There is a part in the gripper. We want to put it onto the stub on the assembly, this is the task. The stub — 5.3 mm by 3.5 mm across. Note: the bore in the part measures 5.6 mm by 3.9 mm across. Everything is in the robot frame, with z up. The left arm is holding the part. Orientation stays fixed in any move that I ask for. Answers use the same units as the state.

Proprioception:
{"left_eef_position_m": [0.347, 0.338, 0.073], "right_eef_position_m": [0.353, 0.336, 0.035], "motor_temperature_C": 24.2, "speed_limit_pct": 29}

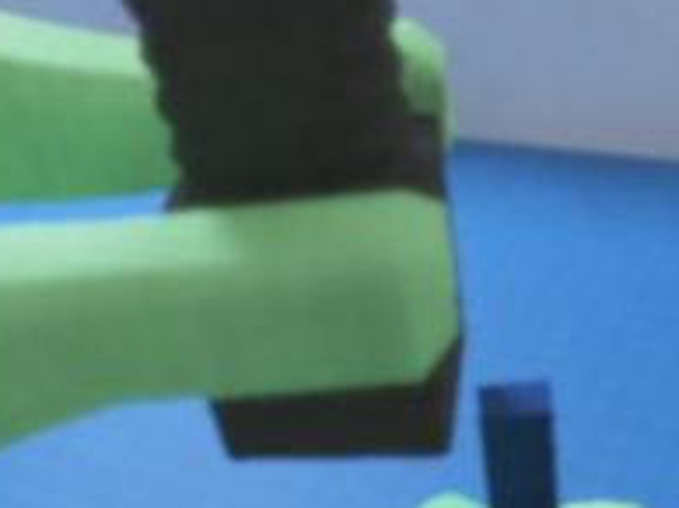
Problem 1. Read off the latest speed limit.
29%
